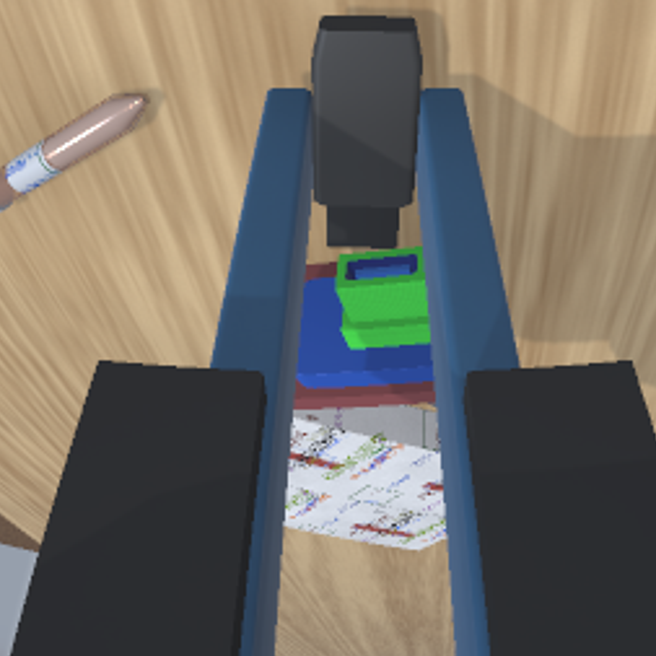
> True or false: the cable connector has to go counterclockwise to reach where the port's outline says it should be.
False.
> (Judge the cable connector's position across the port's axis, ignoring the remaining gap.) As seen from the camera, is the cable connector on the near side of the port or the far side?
far
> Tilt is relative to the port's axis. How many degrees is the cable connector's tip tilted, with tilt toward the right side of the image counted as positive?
-17°
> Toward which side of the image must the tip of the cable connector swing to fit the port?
Right
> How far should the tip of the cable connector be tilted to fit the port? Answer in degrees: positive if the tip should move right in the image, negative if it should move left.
+17°
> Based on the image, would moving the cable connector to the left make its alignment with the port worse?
Yes
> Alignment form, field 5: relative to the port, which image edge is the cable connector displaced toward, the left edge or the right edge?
Left edge
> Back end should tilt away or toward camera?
toward
